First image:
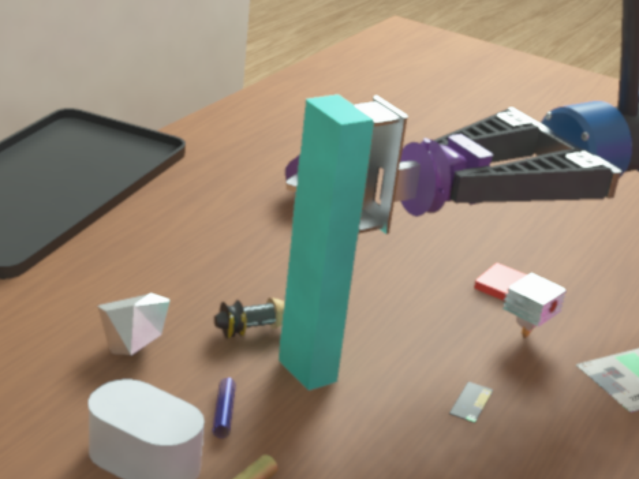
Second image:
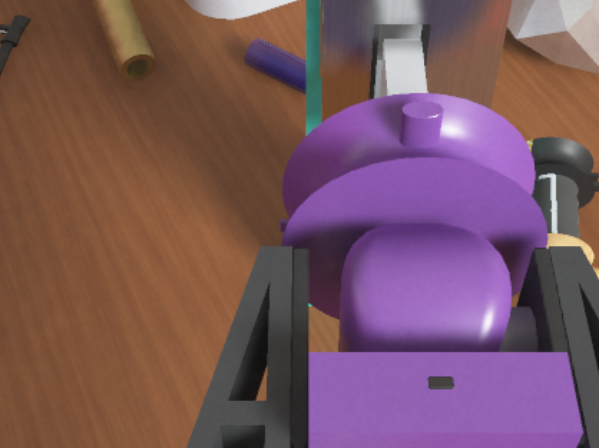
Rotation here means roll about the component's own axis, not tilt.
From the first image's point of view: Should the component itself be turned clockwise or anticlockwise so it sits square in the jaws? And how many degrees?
0 degrees
